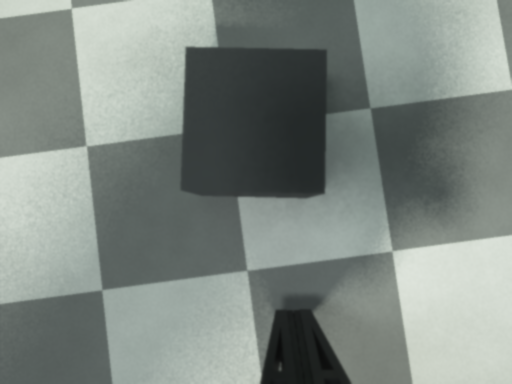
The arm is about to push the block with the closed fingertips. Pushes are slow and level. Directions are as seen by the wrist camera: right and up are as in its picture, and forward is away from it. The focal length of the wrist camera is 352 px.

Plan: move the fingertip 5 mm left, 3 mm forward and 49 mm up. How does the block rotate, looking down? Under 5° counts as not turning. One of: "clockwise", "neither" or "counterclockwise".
counterclockwise

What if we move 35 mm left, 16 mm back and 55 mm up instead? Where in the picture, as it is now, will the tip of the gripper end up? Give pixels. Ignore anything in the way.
(163, 139)

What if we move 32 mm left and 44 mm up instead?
(188, 182)
